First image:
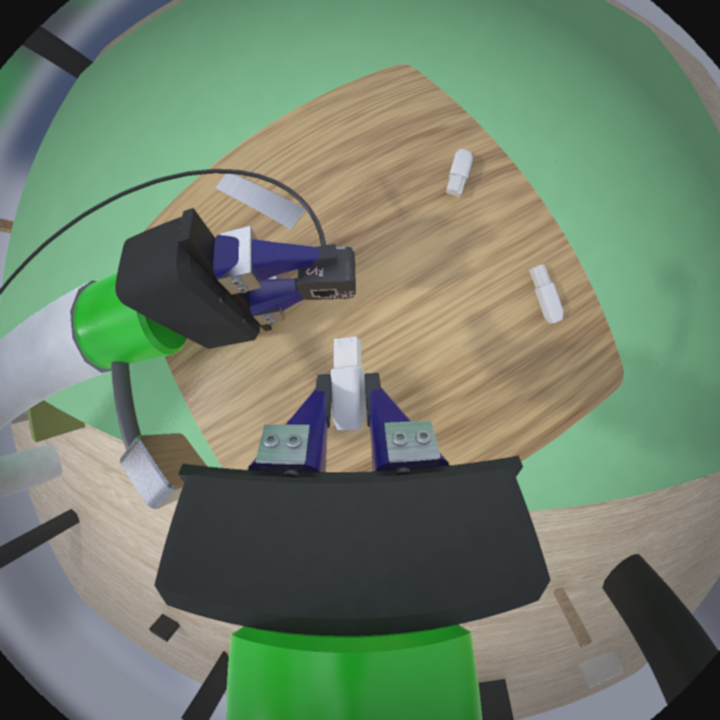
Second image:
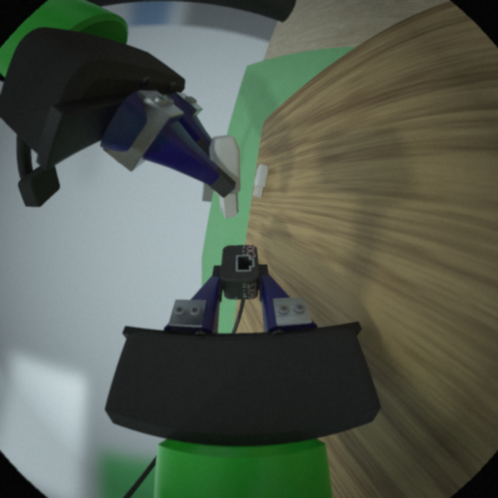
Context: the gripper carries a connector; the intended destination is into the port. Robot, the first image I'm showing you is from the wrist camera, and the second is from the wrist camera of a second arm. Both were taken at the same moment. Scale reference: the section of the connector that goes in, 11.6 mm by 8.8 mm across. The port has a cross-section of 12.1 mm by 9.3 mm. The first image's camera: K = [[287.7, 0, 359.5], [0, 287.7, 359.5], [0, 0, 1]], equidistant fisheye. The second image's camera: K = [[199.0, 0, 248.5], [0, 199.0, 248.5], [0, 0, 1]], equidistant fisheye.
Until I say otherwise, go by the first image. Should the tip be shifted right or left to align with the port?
Left
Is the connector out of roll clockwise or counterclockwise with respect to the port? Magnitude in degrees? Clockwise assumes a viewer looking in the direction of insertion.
18.9° counterclockwise
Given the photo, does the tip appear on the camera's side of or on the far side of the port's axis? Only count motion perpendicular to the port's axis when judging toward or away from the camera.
Camera's side
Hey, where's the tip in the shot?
[347, 339]
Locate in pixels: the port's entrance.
[324, 293]
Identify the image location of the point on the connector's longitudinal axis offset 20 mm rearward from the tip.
[348, 379]
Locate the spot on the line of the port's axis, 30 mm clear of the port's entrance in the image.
[323, 345]
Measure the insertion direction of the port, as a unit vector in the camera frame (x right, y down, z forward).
[-0.03, -0.98, 0.19]
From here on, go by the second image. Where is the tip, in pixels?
[228, 212]
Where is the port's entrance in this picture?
[243, 262]
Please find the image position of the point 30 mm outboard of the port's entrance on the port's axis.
[241, 223]
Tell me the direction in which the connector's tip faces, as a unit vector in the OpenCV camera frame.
[0.01, 0.74, 0.67]
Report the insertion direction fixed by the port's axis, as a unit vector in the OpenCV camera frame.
[0.01, 0.74, 0.67]
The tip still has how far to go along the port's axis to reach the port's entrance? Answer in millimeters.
29.2 mm
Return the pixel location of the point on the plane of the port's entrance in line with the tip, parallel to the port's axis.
[231, 249]
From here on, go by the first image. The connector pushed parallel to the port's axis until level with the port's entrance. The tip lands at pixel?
[346, 285]
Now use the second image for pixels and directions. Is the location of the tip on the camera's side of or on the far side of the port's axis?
Far side
